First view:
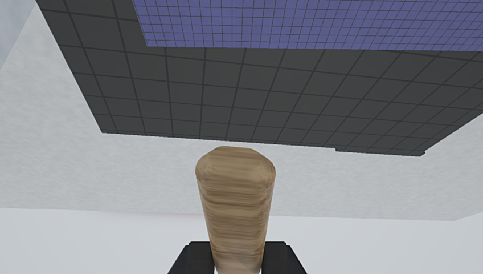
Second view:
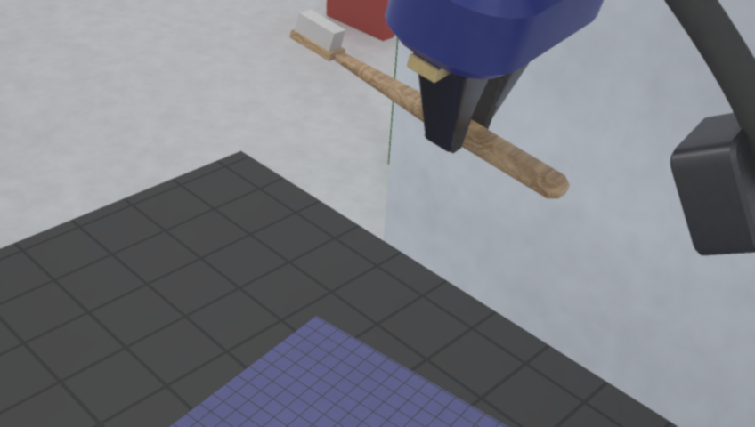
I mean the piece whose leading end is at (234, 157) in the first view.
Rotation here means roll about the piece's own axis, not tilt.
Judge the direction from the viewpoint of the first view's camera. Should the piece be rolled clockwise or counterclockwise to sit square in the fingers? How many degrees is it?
6° counterclockwise
